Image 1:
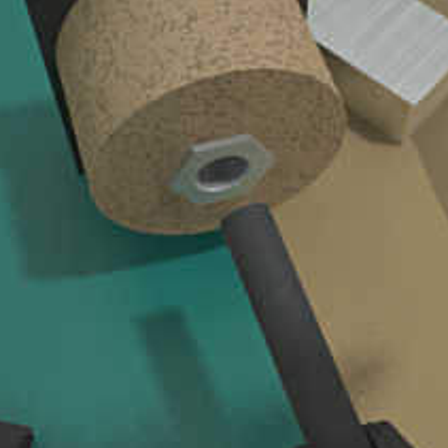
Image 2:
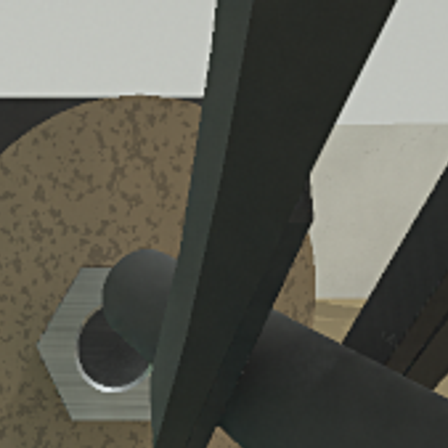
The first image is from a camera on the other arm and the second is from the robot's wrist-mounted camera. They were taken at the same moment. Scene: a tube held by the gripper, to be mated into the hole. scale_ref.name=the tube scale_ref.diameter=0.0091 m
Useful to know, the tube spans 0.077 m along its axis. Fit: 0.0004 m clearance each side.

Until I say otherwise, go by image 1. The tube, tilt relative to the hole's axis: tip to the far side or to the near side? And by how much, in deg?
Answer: near side, 5.3°

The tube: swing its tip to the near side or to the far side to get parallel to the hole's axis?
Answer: far side

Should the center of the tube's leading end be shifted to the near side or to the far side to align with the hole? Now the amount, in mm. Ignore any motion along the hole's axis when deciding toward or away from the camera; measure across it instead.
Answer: far side, 6.6 mm

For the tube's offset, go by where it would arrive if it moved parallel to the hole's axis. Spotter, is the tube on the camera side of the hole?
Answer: Yes
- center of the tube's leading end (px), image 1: [244, 217]
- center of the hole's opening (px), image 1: [222, 174]
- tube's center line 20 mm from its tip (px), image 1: [287, 322]
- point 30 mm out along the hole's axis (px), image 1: [273, 317]
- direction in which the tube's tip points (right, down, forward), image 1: [-0.37, -0.85, 0.37]
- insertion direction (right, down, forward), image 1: [-0.32, -0.83, 0.45]
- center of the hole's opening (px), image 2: [117, 346]
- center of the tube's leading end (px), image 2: [141, 294]
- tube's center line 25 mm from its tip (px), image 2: [204, 339]
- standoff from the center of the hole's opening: 13.8 mm
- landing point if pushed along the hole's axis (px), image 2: [122, 287]
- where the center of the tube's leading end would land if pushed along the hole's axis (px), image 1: [221, 153]
